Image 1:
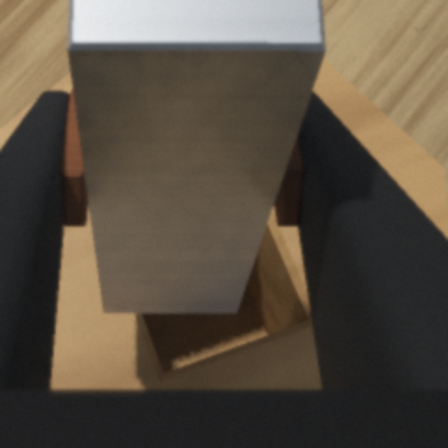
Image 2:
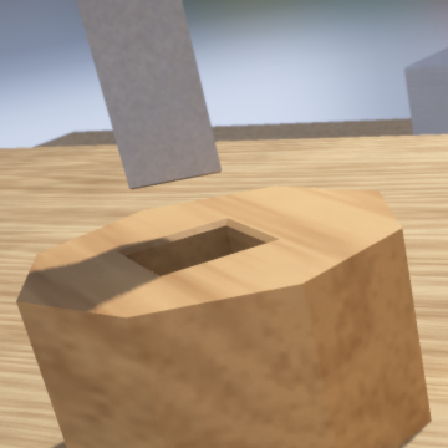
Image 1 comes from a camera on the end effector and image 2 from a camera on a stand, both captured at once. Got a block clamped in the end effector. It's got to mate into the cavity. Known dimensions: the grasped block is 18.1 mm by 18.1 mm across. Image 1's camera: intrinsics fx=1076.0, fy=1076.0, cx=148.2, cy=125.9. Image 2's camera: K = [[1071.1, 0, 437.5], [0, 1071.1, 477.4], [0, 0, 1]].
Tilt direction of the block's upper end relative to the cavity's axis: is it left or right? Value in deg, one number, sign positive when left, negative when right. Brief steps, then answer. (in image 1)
Tip at (169,250)
50 mm back along its center line: (181,99)
If it were straight, that would be at (181,97)
The difference has a component of 0.5 px right
At about 10.32 px/mm, that's 0.5 / 10.32 = 0.0 mm
Its upper end leans asin(0.0 / 50) = 0° that way
Answer: 0
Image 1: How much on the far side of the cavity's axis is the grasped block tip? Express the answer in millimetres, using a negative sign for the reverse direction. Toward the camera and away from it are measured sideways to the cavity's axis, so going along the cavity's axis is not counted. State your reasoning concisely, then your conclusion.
Image 1: tip at (169,250), cavity at (208,272)
Image 2: tip at (175,171), cavity at (196,245)
Let g be the gap along the axis, d the offset away from image 1's camera, and s the offset to the right in image 1
s ≈ -6.1 mm
In image 1 it looks 1.9 mm out along the axis: 0.28 g + 0.96 d + 0.06 s = 1.9
In image 2 it looks 14.9 mm out along the axis: 0.96 g - 0.05 d - 0.26 s = 14.9
Solving: g = 13.8 mm, d = -1.7 mm
Answer: -1.7
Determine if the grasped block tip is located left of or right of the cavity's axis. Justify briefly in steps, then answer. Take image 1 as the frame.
Tip at (169,250), cavity at (208,272)
Gap along the axis ≈ 13.7 mm
Pushed straight in, it lands at (167,276)
Its miss has a component of 40.7 px left
Scale that way ≈ 6.62 px/mm
Offset = 40.7 / 6.62 = 6.1 mm
Answer: left
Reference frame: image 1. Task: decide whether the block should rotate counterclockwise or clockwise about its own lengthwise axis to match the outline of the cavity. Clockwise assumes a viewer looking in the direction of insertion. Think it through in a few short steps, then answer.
Across its tip, its midline runs from (107,249) to (231,250)
Matched to the cavity, that would run from (111,270) to (226,229)
So it's rolled about 20° clockwise
Answer: counterclockwise
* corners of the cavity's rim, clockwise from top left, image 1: (111,228), (250,180), (310,318), (163,371)
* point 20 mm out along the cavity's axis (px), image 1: (217,231)
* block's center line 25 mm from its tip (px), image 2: (141,40)
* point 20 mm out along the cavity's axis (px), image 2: (171,145)
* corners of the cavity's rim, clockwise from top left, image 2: (122,250), (224,220), (271,239), (163,273)
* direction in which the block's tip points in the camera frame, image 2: [0.14, 0.86, 0.49]
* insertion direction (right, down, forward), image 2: [0.13, 0.86, 0.49]
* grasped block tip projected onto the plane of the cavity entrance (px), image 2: (191,237)
